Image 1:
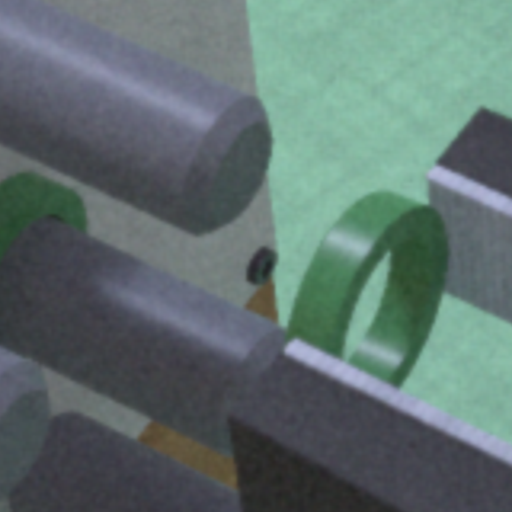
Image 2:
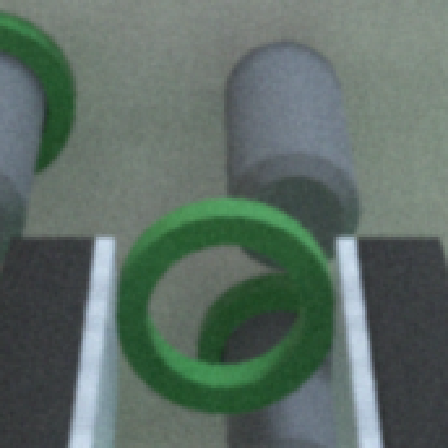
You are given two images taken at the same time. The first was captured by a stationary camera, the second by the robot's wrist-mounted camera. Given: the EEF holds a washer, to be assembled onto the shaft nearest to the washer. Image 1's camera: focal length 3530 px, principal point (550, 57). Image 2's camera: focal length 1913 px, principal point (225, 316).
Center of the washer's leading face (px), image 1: (345, 299)
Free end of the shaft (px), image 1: (241, 173)
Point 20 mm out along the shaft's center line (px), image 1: (409, 250)
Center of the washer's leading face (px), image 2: (224, 297)
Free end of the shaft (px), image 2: (294, 220)
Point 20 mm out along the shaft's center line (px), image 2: (302, 306)
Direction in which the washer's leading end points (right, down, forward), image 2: [-0.03, -0.45, 0.89]
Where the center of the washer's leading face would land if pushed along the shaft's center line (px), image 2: (222, 221)
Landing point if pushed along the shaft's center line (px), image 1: (195, 229)

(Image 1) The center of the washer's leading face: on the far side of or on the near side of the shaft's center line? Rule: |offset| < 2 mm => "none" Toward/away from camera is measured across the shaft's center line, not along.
Near side

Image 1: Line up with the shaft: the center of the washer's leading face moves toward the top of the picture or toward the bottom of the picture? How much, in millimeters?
6.9 mm up

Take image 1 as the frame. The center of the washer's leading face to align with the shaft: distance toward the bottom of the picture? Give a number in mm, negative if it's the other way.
-6.9

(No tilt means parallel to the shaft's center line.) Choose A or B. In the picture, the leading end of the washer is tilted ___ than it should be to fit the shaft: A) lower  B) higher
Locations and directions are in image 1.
A

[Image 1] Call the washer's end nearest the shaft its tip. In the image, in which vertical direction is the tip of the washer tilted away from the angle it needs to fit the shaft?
Down
